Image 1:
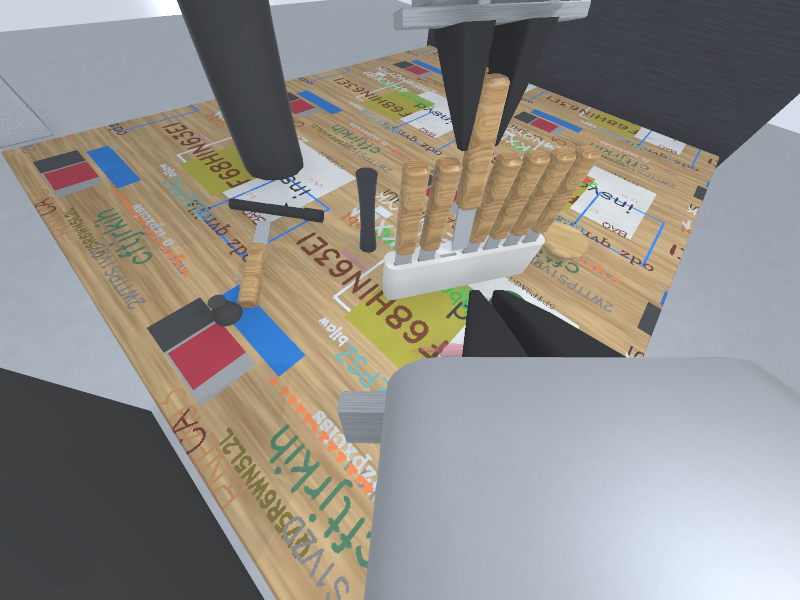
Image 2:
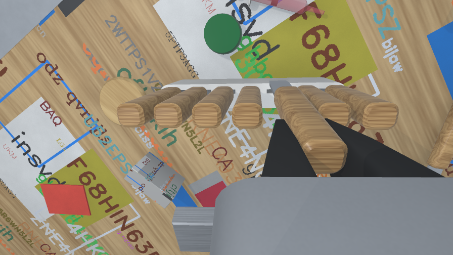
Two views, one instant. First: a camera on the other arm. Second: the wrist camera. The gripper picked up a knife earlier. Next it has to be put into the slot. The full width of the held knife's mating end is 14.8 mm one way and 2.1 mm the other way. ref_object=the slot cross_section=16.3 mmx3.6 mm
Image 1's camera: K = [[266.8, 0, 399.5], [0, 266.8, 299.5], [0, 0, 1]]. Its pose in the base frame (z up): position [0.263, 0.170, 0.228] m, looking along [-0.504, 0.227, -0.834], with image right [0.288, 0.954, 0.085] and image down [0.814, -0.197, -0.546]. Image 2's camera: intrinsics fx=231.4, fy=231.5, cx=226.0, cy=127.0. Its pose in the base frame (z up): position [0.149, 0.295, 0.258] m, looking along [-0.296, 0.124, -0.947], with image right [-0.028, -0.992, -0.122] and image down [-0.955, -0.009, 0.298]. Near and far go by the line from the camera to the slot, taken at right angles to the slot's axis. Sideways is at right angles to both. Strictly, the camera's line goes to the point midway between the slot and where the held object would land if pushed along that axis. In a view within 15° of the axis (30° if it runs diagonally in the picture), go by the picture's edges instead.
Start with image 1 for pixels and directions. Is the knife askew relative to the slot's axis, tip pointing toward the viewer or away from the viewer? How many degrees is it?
toward, 4.0 degrees

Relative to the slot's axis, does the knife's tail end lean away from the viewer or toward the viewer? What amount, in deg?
away, 4.0 degrees

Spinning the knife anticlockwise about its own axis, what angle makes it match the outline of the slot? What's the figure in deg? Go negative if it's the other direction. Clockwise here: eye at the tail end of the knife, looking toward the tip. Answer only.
0.0

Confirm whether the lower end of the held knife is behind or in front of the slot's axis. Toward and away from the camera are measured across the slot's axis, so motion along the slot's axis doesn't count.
in front

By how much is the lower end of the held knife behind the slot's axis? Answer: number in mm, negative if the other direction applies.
-8.2
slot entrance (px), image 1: (448, 255)
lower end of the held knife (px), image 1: (458, 249)
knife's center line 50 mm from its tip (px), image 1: (469, 193)
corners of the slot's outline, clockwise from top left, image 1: (439, 255), (455, 252), (457, 255), (440, 257)
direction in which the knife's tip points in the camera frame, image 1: [0.01, 0.64, 0.77]
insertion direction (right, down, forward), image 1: [-0.09, 0.55, 0.83]
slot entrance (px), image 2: (275, 91)
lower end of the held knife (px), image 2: (277, 81)
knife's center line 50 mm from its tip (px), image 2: (289, 101)
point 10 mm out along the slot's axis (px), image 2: (276, 92)
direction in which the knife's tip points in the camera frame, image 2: [0.06, -0.42, 0.90]
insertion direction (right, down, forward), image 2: [0.12, -0.30, 0.95]
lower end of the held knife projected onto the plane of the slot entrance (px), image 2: (275, 78)
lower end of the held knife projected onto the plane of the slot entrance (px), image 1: (453, 263)
